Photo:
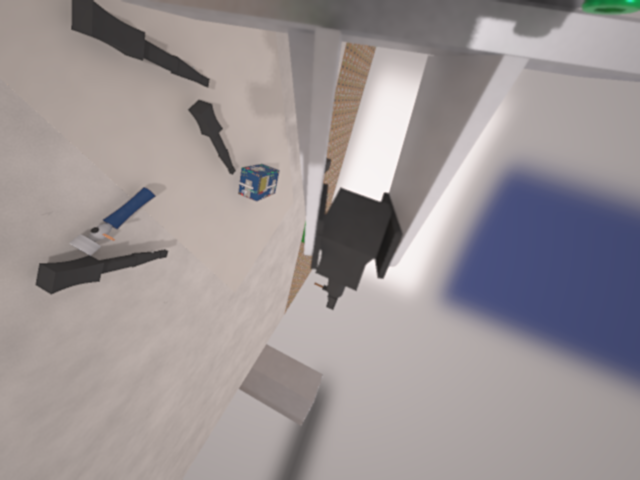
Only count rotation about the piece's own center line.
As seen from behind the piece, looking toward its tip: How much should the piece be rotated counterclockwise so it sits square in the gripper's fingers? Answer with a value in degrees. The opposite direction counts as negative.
18
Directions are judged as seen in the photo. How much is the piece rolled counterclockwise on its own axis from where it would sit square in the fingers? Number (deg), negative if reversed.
-18
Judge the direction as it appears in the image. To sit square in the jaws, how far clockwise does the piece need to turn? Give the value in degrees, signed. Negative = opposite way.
-18
